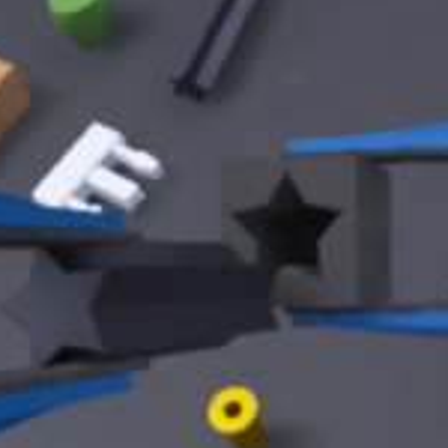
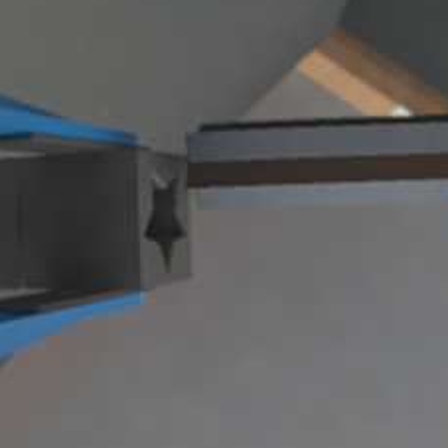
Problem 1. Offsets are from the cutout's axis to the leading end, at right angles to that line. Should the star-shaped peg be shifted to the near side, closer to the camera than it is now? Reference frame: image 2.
Yes

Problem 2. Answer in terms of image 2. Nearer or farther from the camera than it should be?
farther

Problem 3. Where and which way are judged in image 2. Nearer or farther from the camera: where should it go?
nearer

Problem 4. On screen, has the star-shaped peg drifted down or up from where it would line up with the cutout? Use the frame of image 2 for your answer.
Up

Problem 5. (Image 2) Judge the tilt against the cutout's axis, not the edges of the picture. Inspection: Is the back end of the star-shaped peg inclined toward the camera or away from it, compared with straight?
The back end is inclined 6° away from the camera.

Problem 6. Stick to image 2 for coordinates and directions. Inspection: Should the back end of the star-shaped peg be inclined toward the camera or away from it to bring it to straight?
The back end should be inclined 6° toward the camera.
